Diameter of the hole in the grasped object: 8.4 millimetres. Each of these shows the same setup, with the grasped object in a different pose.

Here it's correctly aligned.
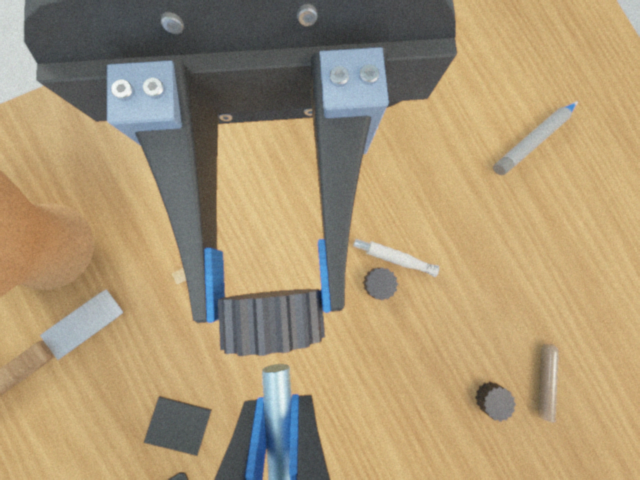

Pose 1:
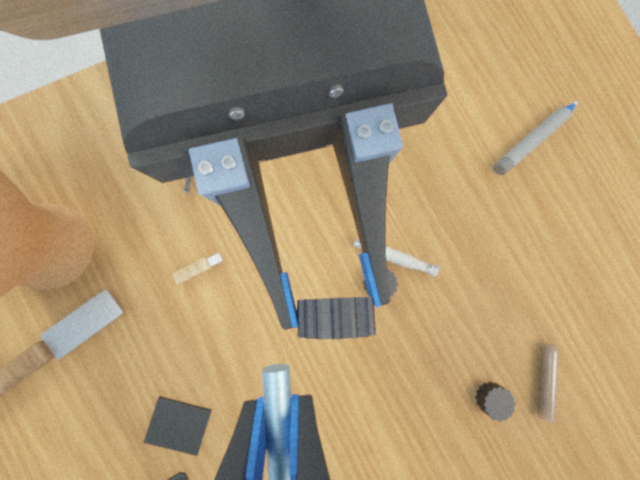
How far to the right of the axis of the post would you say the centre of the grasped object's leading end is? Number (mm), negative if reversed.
21
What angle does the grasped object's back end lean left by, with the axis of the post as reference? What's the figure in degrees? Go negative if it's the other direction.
-3
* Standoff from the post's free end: 2 mm

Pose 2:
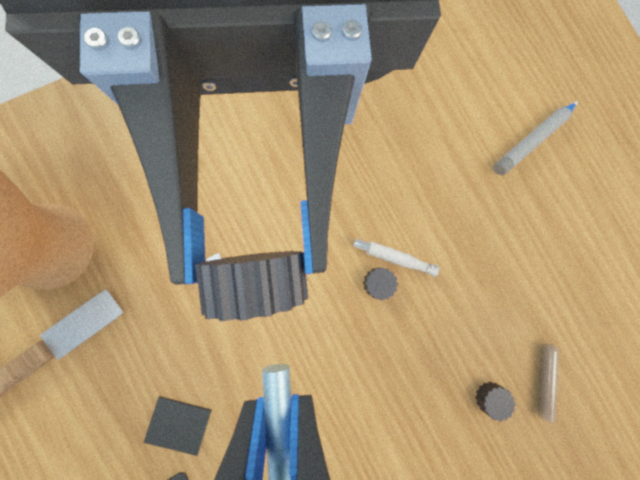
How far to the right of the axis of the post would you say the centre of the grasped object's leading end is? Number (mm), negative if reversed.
-4
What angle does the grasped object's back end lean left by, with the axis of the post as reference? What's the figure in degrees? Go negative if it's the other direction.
3
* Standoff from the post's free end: 19 mm

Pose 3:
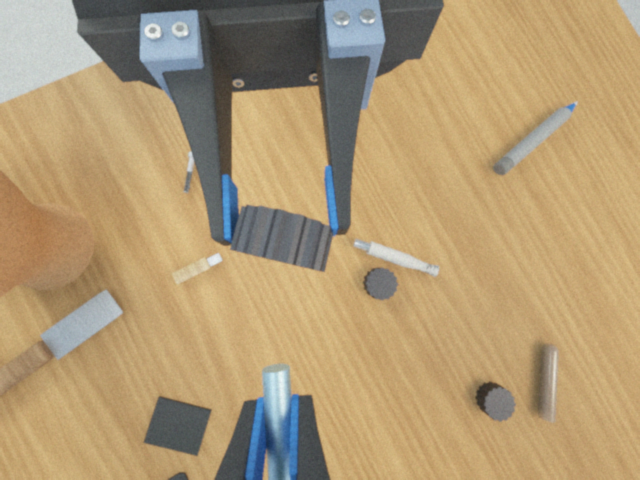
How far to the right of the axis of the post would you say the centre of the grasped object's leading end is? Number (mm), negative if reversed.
3
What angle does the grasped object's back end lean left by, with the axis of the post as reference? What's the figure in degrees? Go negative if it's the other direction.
-18
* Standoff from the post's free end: 32 mm

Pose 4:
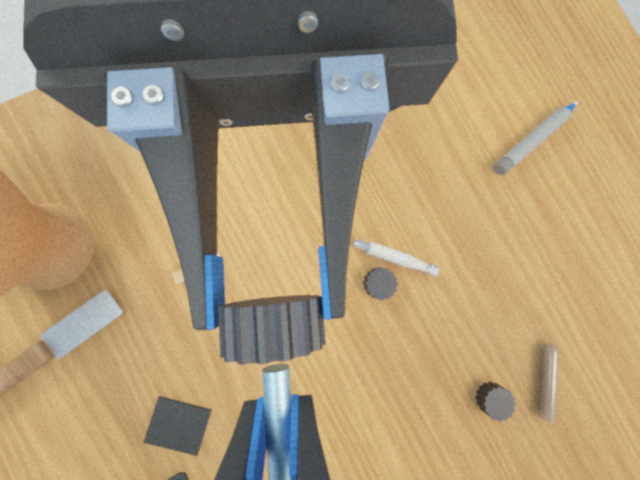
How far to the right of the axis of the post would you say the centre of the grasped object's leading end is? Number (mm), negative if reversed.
0
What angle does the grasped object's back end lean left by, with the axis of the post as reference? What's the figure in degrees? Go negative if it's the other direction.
0
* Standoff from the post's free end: 6 mm
